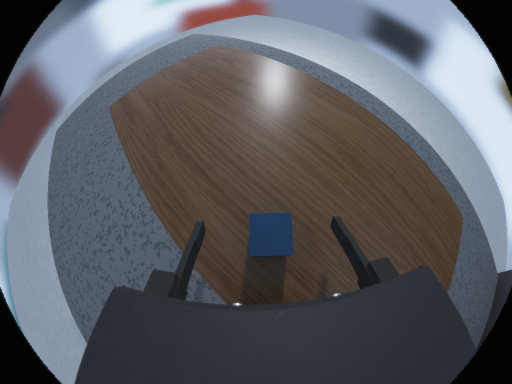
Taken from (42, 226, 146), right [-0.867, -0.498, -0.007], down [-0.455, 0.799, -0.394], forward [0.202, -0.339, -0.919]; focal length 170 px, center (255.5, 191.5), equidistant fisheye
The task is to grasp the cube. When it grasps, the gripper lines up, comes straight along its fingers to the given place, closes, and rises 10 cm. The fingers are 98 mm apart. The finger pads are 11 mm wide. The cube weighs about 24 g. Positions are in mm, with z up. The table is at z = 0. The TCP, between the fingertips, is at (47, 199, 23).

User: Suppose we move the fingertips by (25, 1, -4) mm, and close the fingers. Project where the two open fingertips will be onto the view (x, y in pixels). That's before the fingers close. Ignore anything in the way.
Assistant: (183, 212) and (302, 209)

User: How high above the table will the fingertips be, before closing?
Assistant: 19 mm

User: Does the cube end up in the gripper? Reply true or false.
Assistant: true

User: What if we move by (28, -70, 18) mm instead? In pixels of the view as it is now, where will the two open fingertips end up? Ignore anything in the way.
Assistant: (222, 133) and (333, 134)

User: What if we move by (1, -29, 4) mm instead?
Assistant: (223, 192) and (342, 189)

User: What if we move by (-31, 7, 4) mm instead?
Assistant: (234, 255) and (361, 244)

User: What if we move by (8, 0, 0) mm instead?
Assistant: (196, 220) and (322, 216)

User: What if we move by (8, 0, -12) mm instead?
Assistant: (201, 223) and (317, 220)
